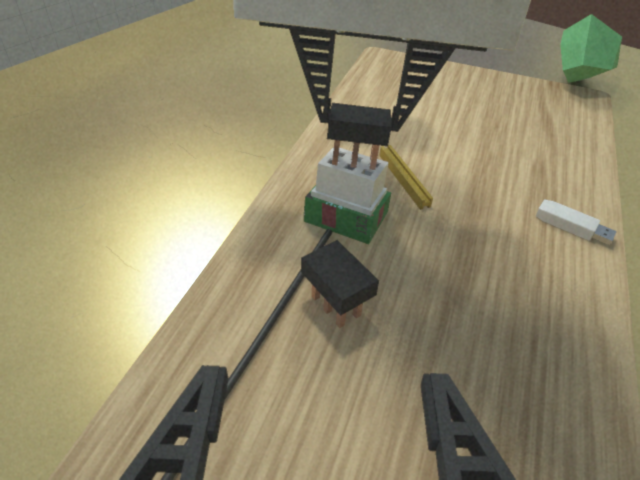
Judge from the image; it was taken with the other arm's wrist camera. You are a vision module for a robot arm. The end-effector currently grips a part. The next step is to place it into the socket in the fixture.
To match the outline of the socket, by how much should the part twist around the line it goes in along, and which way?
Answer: Clockwise, 20°.
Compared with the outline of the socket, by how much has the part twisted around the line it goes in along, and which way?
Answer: Anticlockwise, 20°.
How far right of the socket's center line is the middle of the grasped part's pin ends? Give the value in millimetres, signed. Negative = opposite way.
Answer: 0.1
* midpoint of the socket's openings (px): (353, 162)
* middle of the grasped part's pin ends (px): (353, 161)
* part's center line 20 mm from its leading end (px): (358, 133)
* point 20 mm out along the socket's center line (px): (357, 134)
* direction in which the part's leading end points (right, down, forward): [-0.08, 0.79, 0.61]
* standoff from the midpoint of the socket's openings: 1.1 mm
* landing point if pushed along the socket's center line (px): (353, 162)
